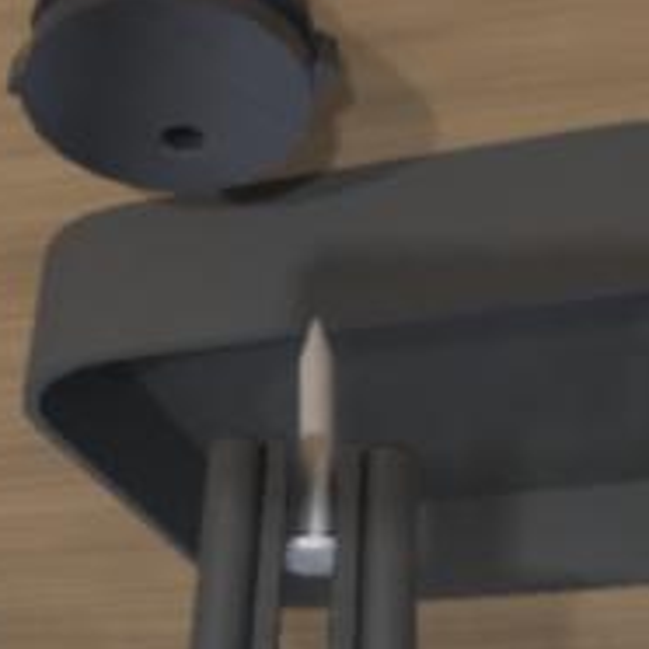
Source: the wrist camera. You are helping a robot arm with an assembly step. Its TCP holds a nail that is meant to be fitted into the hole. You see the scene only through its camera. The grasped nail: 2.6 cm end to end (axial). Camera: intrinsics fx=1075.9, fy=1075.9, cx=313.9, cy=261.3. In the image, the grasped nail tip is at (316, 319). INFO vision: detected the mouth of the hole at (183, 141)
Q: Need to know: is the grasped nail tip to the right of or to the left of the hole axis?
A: Right

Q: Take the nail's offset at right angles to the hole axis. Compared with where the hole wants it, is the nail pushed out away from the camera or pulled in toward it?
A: Pulled in
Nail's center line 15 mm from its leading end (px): (316, 449)
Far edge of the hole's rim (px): (183, 154)
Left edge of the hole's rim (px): (162, 140)
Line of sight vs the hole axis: 50.8°

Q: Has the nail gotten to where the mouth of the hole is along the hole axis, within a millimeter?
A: No
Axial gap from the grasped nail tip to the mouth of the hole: 27.5 mm
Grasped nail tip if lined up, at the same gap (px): (166, 336)
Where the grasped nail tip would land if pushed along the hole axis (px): (316, 121)
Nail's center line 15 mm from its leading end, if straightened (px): (317, 451)
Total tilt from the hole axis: 1.7°
